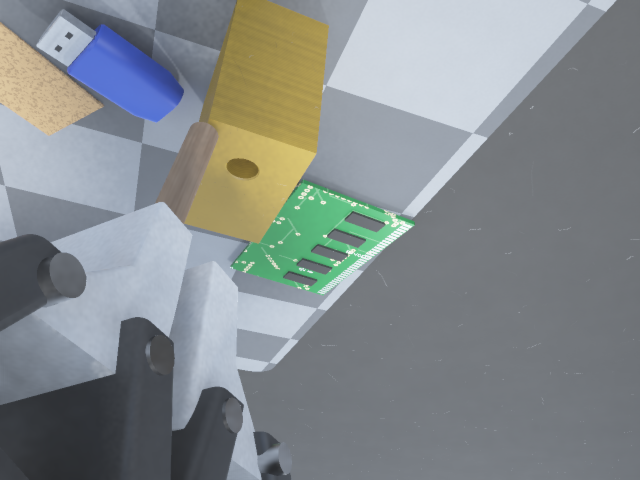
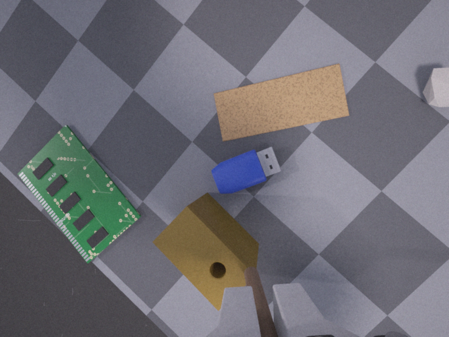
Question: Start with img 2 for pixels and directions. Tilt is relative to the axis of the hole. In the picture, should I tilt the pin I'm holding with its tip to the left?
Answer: No

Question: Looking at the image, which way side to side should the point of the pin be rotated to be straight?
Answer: Right

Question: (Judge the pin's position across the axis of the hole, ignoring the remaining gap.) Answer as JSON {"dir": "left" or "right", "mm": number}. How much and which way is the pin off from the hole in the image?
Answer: {"dir": "right", "mm": 13.9}

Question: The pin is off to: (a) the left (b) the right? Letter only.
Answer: b

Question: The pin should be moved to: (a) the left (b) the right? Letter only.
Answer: a

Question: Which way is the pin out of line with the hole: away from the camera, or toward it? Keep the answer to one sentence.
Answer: It is out of line toward the camera.

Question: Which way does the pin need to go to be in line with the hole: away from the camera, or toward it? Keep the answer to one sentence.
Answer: It needs to go away from the camera.

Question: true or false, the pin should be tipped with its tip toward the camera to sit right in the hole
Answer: true

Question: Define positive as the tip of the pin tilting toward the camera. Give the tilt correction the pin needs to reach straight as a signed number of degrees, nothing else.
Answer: 3
